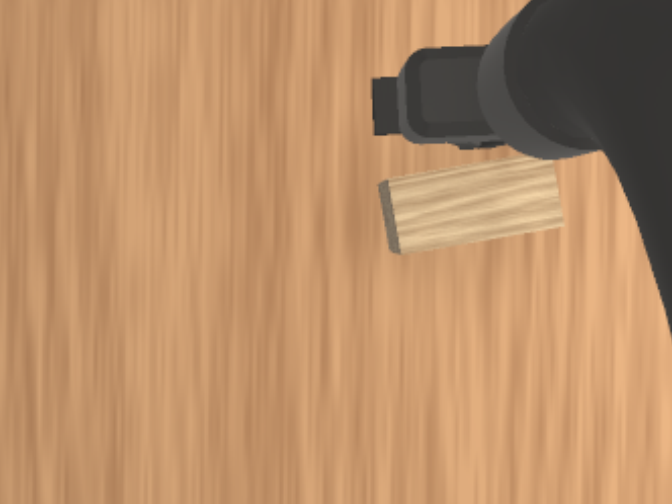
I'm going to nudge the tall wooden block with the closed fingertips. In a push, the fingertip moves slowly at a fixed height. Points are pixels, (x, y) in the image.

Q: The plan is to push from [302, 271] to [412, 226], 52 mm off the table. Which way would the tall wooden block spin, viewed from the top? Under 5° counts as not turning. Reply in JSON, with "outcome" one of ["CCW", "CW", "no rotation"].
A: {"outcome": "no rotation"}
